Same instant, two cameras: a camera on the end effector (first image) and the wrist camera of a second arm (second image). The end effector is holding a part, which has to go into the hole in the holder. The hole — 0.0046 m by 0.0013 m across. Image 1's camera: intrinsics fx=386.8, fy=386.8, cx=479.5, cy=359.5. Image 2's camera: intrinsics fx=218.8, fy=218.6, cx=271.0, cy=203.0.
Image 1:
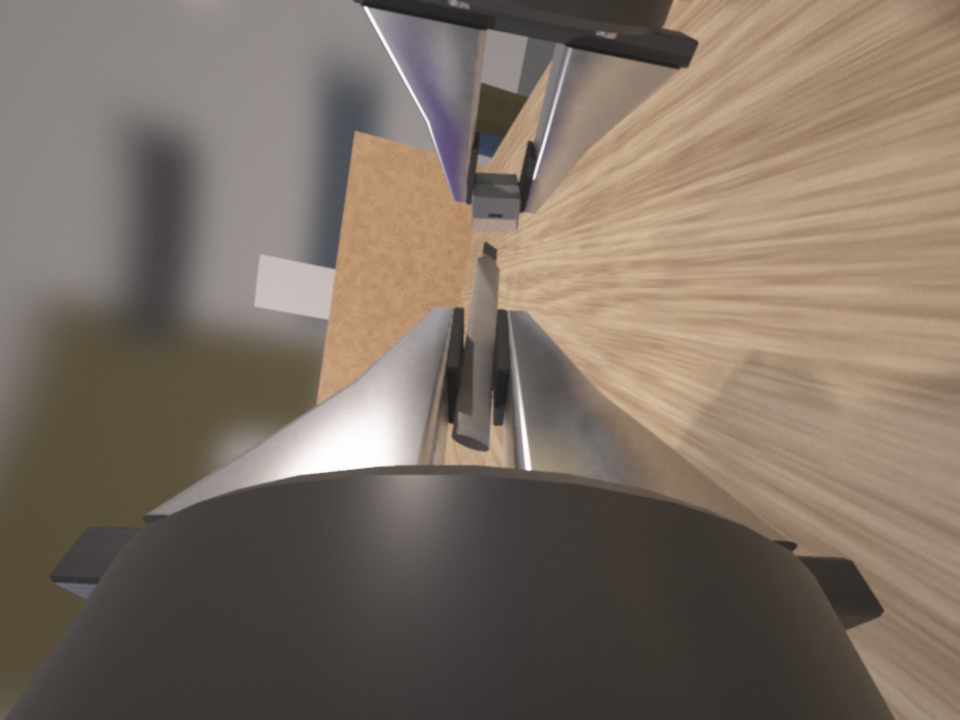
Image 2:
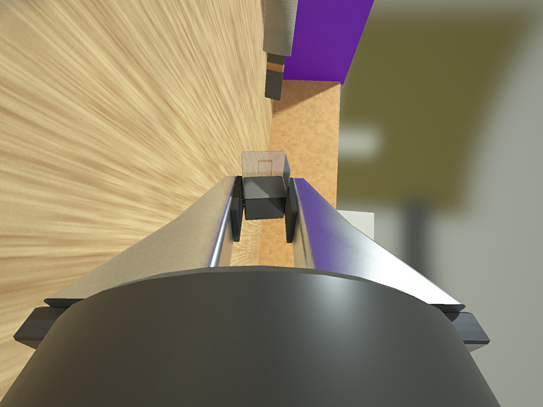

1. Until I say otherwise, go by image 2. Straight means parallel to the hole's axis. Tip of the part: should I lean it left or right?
Right.
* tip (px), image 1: (490, 246)
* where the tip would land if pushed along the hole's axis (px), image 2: (269, 158)
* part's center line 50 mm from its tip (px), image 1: (478, 366)
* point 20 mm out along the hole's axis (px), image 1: (495, 243)

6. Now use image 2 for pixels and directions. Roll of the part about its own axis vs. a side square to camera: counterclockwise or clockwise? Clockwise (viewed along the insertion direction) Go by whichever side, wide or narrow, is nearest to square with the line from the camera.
clockwise
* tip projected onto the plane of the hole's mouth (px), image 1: (490, 219)
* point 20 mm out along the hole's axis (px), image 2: (267, 99)
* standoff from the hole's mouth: 19.8 mm

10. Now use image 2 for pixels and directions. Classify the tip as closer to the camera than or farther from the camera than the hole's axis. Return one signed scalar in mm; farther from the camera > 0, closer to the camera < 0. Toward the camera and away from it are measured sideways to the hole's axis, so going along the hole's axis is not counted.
+1.4

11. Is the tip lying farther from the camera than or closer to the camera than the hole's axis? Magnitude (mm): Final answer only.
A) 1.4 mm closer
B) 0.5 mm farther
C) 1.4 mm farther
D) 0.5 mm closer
C

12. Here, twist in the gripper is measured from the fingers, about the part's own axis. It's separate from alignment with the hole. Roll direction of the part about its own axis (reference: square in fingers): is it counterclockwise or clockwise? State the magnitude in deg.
clockwise, 31°
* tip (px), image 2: (272, 98)
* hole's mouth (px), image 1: (495, 215)
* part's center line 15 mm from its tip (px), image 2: (278, 29)

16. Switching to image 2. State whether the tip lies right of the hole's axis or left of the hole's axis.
right

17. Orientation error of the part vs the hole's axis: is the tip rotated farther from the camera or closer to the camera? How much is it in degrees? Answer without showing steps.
closer, 2°

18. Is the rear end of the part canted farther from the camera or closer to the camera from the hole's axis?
farther
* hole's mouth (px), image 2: (265, 160)
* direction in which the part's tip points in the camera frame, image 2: [-0.09, 0.70, 0.70]

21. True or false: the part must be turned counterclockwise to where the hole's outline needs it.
True

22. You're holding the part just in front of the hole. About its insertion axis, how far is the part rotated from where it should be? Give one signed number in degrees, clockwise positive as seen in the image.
+31°

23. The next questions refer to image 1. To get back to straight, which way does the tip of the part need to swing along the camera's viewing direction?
Away from the camera

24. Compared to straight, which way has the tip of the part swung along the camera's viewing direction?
Toward the camera
